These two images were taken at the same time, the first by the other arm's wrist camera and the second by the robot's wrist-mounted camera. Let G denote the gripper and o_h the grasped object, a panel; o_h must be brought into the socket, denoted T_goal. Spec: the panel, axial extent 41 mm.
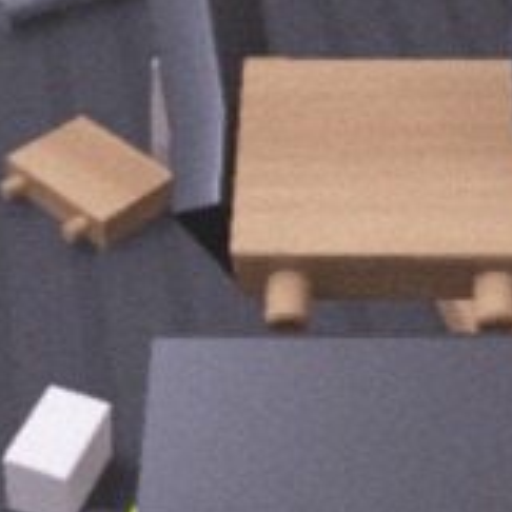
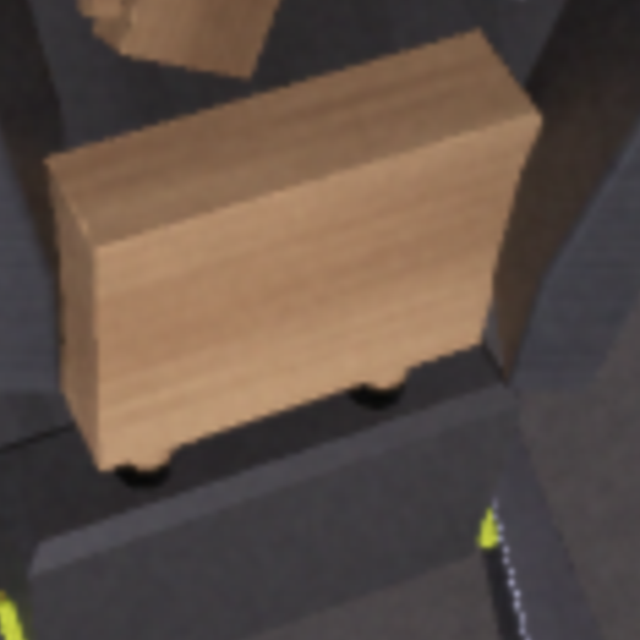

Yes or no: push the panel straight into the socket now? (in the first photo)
Yes. It's lined up and straight, so guide it straight in.

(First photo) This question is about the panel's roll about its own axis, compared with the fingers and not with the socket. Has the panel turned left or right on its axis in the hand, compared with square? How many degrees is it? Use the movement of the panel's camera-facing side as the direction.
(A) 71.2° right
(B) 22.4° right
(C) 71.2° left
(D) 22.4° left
B
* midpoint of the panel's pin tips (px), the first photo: (392, 328)
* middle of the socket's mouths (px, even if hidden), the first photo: (390, 349)
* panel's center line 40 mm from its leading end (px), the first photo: (393, 88)
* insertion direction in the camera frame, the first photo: [0.00, 0.89, -0.46]
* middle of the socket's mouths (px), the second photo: (260, 425)
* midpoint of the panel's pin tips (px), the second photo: (264, 407)
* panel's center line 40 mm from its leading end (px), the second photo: (296, 139)
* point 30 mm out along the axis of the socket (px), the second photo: (280, 241)
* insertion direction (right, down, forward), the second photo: [0.00, 0.52, 0.86]
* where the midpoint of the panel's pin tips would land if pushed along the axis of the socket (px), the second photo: (262, 424)
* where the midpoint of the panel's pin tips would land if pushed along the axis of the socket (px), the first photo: (392, 349)
